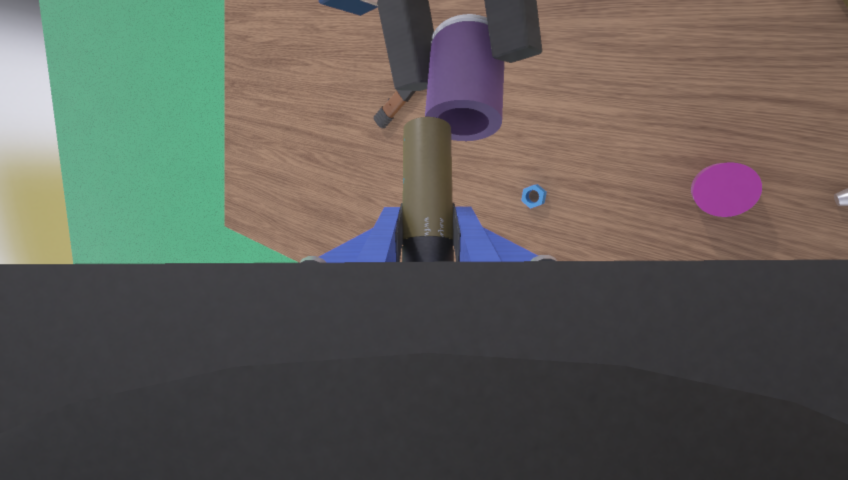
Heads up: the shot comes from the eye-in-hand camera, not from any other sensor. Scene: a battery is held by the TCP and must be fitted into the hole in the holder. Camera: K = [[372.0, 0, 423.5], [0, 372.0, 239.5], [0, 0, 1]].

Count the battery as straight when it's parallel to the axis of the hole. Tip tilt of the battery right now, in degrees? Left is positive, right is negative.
+5°

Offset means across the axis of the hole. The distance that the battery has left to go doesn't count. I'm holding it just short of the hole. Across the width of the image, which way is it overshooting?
To the left.

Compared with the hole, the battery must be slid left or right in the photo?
Right

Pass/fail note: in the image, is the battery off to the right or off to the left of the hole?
Off to the left
